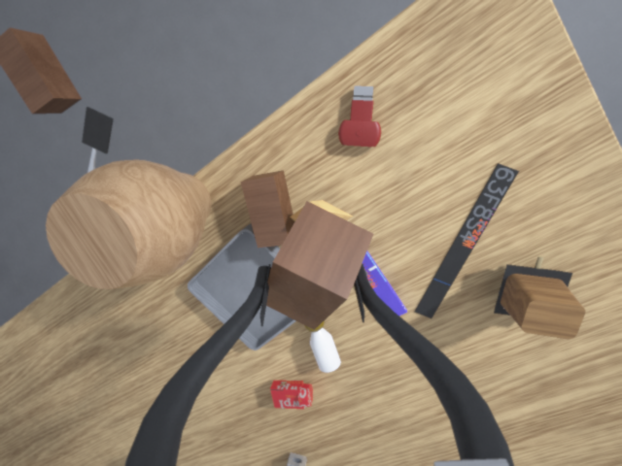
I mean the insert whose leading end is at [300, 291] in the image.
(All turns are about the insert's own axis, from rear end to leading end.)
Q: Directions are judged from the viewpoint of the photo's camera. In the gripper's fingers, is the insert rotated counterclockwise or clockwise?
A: Clockwise
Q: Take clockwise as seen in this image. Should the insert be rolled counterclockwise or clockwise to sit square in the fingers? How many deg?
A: Counterclockwise, 26.4°
